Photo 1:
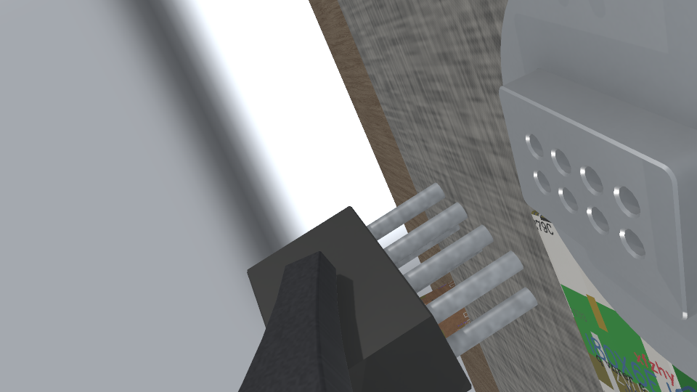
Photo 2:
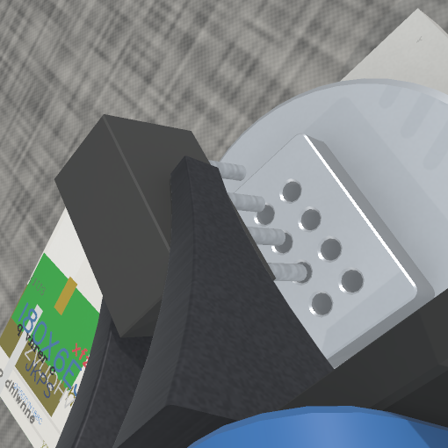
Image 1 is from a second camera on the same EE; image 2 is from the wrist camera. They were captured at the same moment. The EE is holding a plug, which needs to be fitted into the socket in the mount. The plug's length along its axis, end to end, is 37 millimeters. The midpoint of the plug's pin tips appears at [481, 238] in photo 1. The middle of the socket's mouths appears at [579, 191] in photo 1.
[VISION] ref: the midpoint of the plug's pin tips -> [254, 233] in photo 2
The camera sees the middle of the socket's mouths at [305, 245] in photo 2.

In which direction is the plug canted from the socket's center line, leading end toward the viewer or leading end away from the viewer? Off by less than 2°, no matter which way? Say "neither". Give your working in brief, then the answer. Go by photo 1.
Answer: If it were straight, the plug would be seen about 75° from end-on
It's seen about 78° from end-on
Its tail end leans 78 - 75 = 3° away from the viewer, so its leading end points toward the viewer
Final answer: toward

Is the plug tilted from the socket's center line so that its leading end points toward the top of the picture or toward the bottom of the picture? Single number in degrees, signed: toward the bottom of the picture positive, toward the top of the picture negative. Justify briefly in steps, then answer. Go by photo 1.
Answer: Leading end at [481, 238]
20 mm back along its center line: [378, 304]
If it were straight, that would be at [372, 293]
The difference has a component of 12.9 px toward the bottom of the picture
At about 6.3 px/mm, that's 12.9 / 6.3 = 2.0 mm
Its tail end leans asin(2.0 / 20) = 6° that way, so its leading end points toward the top of the picture
Final answer: -6

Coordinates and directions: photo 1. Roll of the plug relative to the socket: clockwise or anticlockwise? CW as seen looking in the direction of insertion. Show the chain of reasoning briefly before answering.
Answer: Across its leading end, its midline runs from [471, 215] to [491, 260]
Matched to the socket, that would run from [471, 214] to [492, 261]
So it's rolled about 2° clockwise
Final answer: clockwise
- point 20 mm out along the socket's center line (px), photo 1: [474, 243]
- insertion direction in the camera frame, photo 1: [0.90, -0.43, 0.10]
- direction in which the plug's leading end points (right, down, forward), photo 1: [0.85, -0.53, 0.06]
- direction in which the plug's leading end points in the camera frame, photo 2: [0.78, 0.07, 0.62]
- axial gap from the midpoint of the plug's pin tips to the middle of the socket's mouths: 18.4 mm
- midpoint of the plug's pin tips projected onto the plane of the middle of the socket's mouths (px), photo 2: [304, 244]
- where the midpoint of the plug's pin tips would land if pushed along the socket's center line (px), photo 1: [578, 190]

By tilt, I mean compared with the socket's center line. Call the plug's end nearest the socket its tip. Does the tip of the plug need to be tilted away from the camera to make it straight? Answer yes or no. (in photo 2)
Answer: yes

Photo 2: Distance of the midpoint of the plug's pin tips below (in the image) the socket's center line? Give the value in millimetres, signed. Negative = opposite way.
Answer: -0.2
